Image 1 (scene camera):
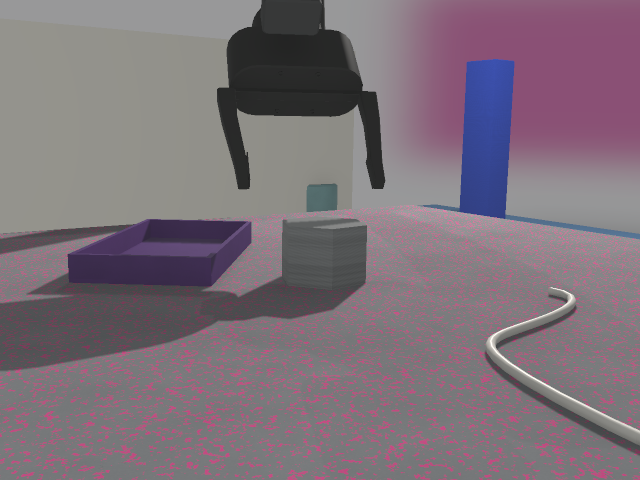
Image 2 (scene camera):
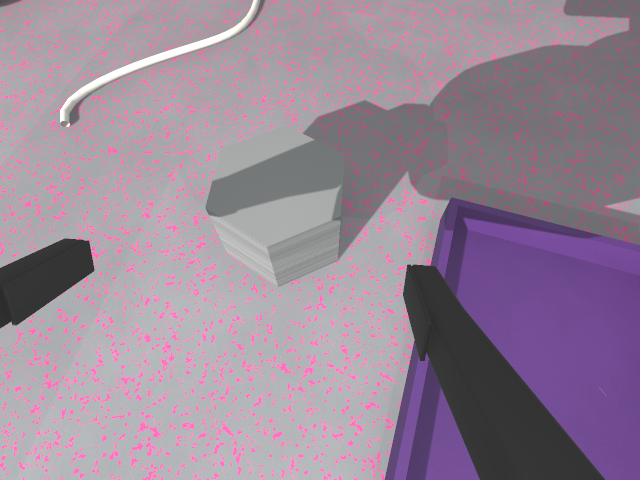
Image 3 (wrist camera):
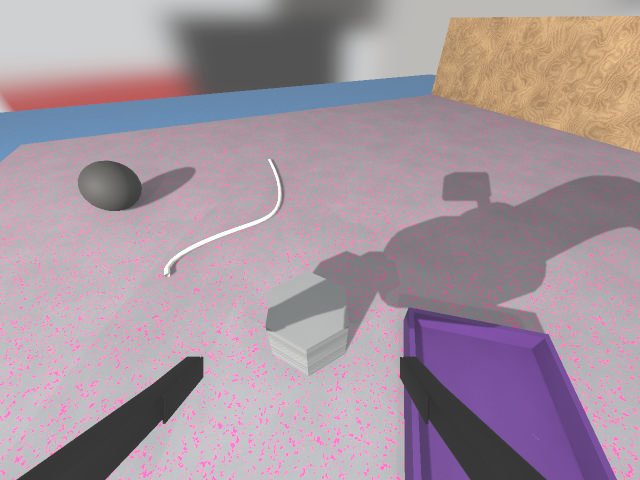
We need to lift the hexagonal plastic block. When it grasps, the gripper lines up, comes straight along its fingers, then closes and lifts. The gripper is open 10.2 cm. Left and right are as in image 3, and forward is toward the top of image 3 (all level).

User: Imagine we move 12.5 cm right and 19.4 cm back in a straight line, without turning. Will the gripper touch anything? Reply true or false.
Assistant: false
